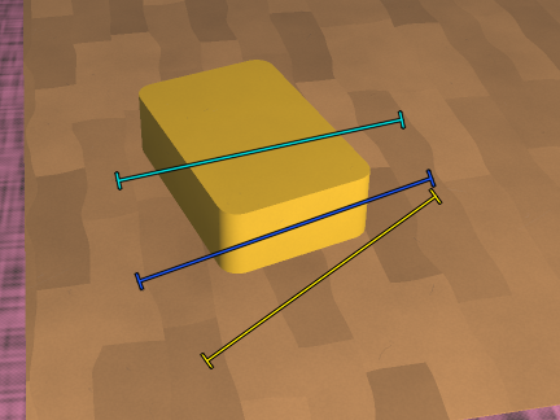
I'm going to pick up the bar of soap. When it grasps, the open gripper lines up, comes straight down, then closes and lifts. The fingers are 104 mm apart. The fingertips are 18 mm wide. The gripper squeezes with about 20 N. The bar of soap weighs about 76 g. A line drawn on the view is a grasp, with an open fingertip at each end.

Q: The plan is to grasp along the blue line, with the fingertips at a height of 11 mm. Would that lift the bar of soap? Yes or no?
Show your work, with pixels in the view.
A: Open fingertips: (139, 281) and (431, 178)
Way in: clear.
The fingers overlap it by 13 mm from their tips.
Width at the pads: 51 mm
Once gripped, the pads press on it head-on.
Weight: about 76 g
Center of mass: (247, 157), 36 mm horizontally from the middle of where it's gripped
The pads can hold that.
Answer: Yes
